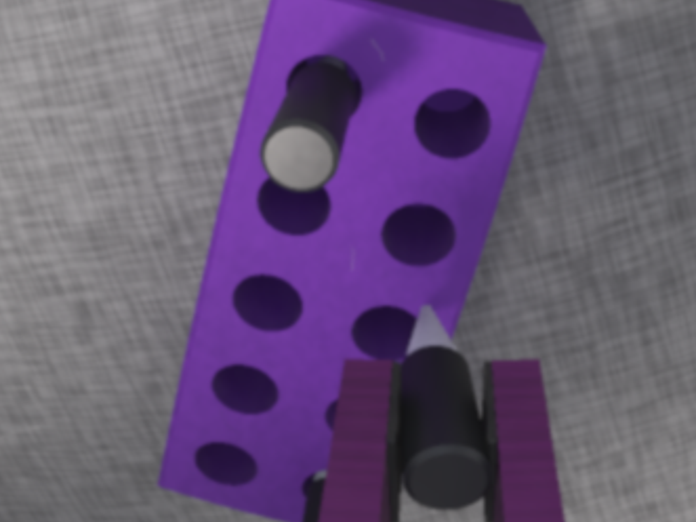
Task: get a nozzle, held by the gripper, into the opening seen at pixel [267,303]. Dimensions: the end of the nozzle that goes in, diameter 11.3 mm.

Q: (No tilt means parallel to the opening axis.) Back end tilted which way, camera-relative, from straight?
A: Toward the camera.
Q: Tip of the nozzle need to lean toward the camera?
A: Yes
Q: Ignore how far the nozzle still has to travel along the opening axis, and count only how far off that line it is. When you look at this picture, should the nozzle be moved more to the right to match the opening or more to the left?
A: left
